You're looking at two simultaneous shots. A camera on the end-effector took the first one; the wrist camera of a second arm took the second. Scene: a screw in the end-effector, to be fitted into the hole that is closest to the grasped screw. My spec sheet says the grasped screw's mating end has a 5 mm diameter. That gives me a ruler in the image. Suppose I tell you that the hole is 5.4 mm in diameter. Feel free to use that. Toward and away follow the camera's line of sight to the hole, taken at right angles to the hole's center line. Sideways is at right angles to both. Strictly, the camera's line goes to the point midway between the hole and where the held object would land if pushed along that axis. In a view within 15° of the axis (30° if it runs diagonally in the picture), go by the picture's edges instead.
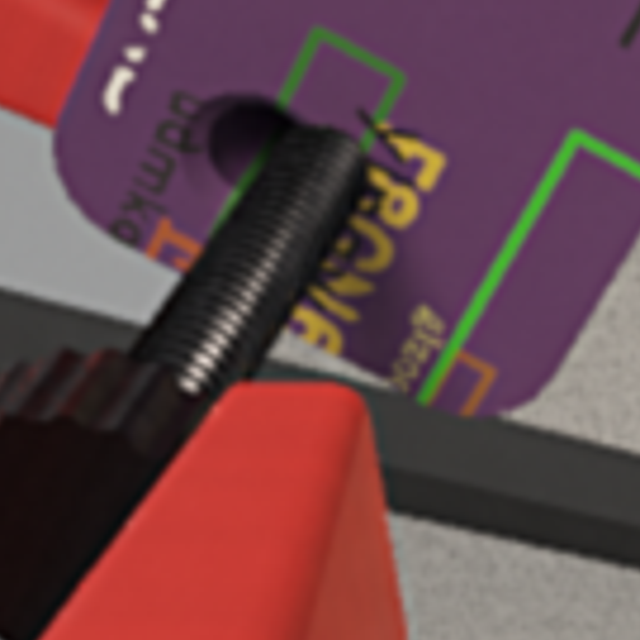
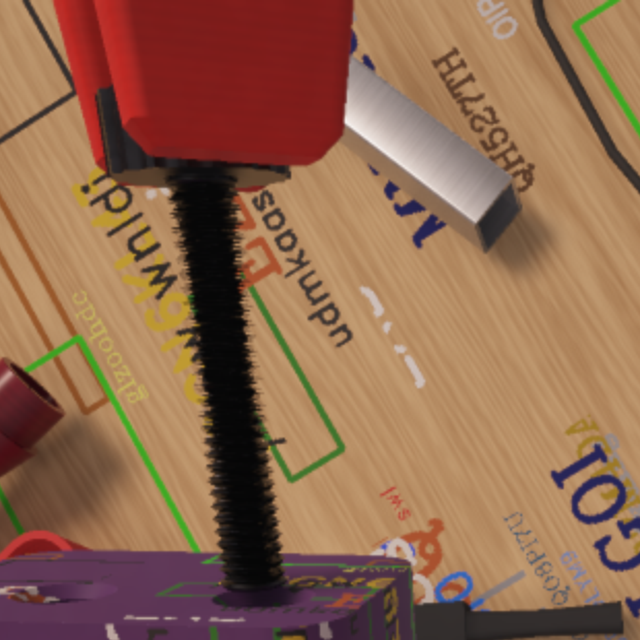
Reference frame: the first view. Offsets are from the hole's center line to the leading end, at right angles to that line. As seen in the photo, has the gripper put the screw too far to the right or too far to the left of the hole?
It has put it too far to the right.

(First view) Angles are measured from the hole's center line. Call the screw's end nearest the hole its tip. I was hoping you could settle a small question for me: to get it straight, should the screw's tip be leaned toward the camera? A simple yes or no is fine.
Yes

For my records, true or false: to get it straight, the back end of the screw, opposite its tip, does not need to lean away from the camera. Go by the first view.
False
